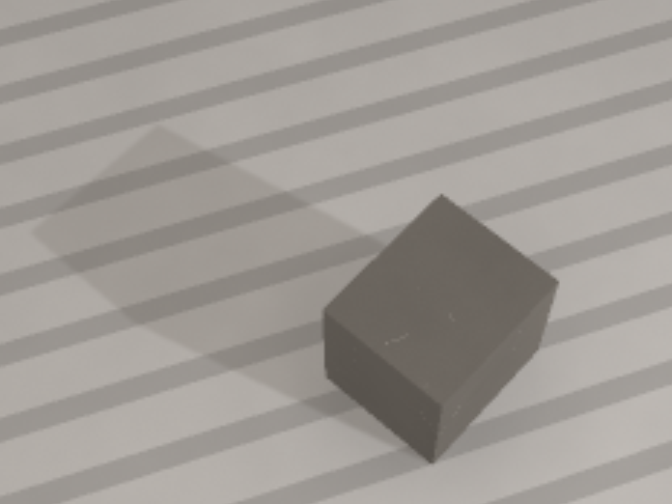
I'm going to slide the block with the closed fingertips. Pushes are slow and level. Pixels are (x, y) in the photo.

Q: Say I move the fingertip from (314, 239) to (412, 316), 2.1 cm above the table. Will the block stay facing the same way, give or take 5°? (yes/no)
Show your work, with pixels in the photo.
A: In the photo, it goes mostly right.
The center of mass is at (436, 331).
The push's line passes through the center of mass.
Pushing right, through the center of mass, slides it with almost no turn.
Answer: yes
